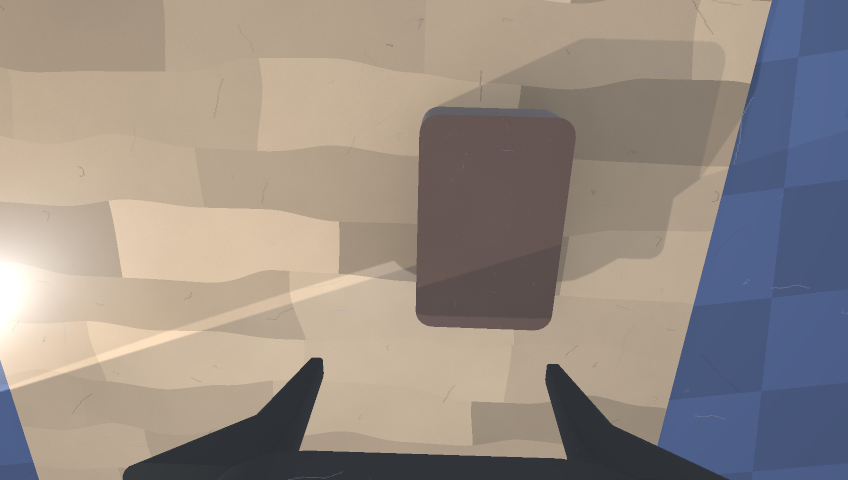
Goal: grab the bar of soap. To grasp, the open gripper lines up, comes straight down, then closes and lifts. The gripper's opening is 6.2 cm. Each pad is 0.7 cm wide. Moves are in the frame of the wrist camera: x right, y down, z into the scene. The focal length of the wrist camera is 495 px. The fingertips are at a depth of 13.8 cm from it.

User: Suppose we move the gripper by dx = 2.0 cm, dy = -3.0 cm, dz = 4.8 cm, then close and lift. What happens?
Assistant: It's held firmly, and lifts cleanly.

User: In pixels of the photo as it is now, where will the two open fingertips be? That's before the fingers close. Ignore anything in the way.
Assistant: [402, 254] and [568, 257]

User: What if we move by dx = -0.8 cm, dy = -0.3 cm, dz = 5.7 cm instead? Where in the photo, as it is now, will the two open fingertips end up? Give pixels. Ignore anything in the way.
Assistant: [332, 322] and [490, 326]

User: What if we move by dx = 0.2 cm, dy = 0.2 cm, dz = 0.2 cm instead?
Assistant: [331, 371] and [550, 377]
